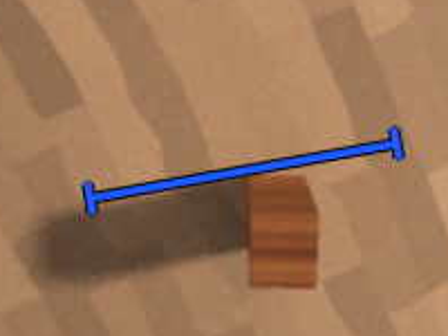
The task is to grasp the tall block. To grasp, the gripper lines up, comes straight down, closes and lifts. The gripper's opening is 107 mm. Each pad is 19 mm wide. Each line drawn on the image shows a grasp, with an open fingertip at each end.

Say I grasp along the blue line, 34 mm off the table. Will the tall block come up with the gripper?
No.
